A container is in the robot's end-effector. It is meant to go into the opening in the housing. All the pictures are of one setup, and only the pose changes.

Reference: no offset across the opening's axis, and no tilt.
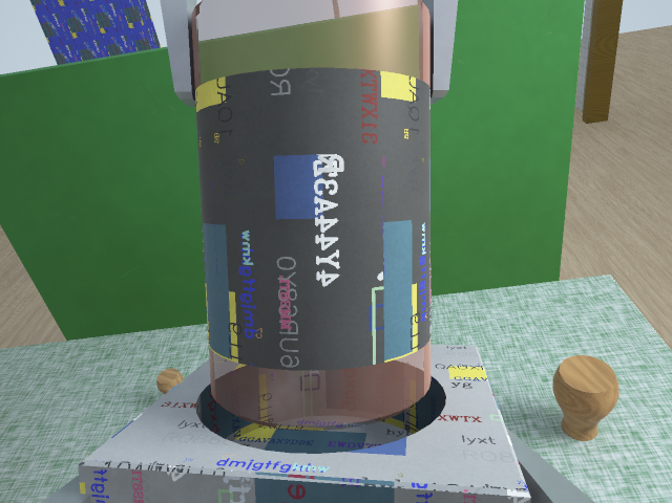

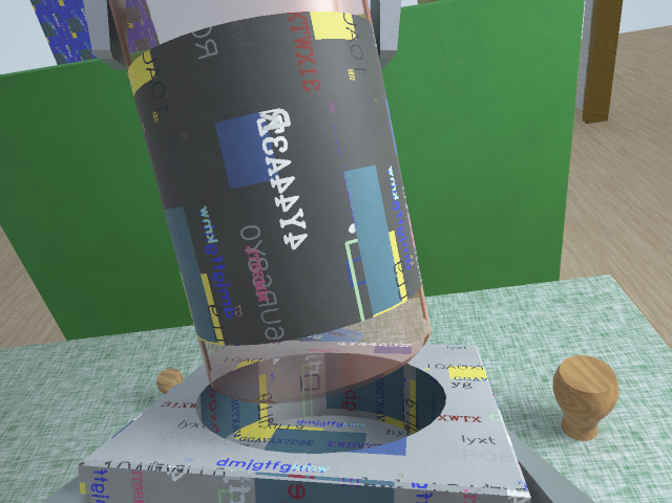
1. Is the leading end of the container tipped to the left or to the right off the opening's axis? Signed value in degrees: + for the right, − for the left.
+11
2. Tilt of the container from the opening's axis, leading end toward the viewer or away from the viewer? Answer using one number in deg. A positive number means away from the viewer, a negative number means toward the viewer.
+2
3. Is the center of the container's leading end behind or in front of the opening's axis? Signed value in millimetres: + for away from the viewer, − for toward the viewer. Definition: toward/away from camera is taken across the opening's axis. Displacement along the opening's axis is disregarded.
-3.2
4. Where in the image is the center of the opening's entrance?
[321, 391]
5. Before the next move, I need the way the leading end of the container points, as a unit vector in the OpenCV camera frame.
[0.21, 0.97, 0.15]

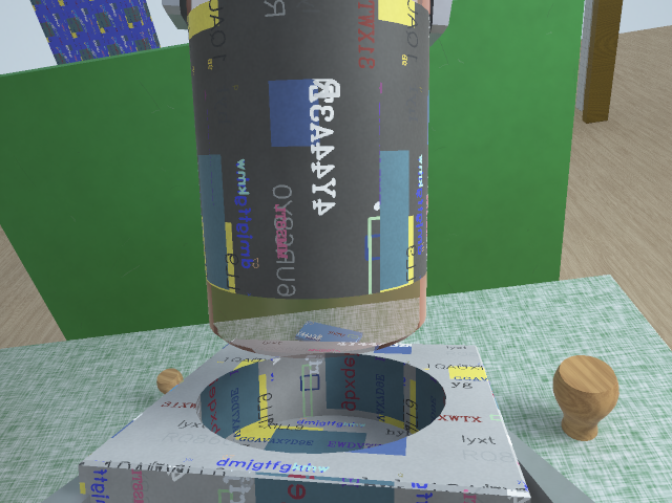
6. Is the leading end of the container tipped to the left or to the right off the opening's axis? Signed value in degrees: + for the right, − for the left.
0
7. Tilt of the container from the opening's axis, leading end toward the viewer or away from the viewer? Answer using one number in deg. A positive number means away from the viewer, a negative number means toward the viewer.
+4
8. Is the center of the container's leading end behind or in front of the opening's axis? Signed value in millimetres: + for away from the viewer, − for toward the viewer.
+4.0
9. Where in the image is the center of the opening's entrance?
[321, 391]
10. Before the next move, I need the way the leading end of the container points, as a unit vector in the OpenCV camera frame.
[0.02, 0.98, 0.19]

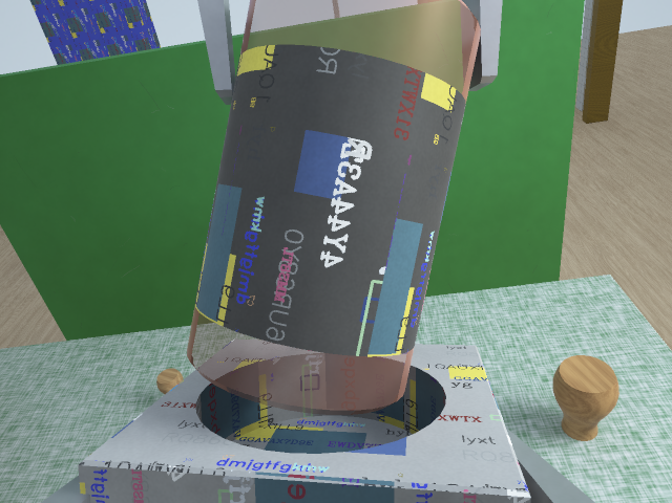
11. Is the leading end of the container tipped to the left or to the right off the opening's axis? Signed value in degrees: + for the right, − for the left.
-13
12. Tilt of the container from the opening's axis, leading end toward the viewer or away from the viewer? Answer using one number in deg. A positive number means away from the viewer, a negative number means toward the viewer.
-2
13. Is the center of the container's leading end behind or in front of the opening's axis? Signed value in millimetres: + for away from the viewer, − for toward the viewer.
-0.3
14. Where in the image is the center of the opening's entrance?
[321, 391]
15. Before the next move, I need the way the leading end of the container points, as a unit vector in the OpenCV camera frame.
[-0.19, 0.98, 0.07]
